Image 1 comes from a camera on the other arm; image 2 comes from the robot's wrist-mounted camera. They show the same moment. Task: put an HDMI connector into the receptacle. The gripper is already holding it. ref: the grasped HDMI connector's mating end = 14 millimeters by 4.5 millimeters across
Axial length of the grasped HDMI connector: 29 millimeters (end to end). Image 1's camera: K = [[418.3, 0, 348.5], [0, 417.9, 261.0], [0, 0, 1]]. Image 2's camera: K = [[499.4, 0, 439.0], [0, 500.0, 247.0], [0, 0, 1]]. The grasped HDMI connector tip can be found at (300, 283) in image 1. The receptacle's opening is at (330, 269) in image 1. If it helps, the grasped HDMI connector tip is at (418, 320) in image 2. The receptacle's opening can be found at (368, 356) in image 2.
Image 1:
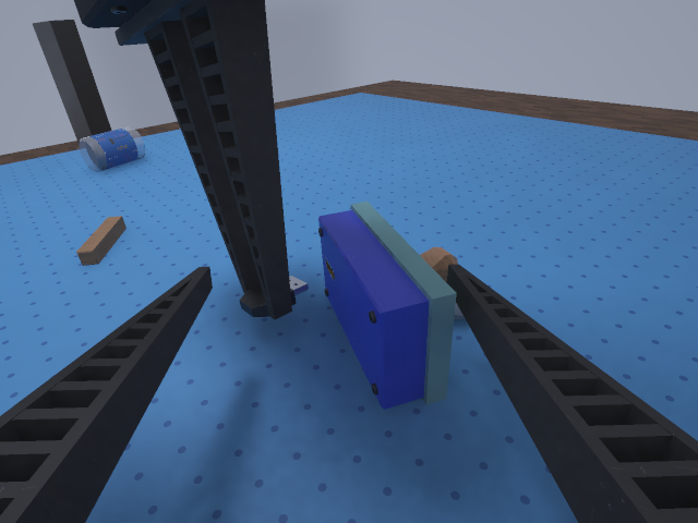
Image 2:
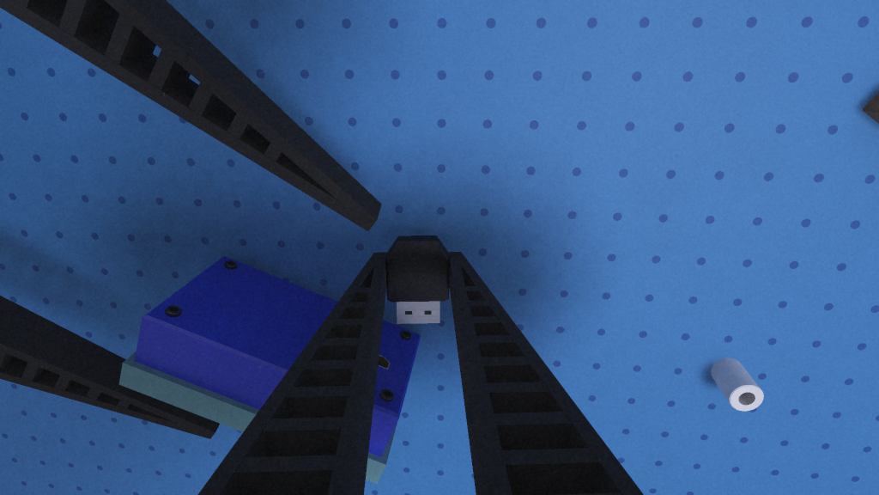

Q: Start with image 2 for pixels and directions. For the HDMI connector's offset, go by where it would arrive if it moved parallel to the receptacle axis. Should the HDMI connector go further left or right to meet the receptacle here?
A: left
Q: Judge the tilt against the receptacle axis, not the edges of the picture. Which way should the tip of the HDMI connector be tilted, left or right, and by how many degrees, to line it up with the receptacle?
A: Left, 21 degrees
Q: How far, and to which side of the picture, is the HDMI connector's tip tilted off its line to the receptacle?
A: 21° to the right
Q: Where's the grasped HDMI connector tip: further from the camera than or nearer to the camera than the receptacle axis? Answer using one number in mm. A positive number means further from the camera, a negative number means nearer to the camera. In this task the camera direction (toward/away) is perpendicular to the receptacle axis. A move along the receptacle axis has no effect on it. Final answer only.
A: 11.3
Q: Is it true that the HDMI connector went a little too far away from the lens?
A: Yes
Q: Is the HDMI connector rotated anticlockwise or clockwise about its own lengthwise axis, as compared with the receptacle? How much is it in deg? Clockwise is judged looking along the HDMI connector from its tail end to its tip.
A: 9° anticlockwise
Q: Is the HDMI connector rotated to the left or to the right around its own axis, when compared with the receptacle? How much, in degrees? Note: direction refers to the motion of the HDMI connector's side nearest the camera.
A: 9° right
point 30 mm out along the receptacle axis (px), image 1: (264, 284)
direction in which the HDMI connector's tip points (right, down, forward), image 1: [0.77, -0.35, 0.53]
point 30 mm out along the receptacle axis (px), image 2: (399, 278)
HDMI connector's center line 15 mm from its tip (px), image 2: (417, 279)
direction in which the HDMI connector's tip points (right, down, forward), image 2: [-0.01, 0.93, 0.38]
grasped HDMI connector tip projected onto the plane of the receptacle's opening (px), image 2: (405, 349)
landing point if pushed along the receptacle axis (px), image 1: (325, 277)
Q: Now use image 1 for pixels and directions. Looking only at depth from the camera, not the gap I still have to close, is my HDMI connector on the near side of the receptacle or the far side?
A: It's on the far side.
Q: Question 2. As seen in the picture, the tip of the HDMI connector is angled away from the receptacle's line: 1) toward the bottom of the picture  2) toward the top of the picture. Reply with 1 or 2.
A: 2
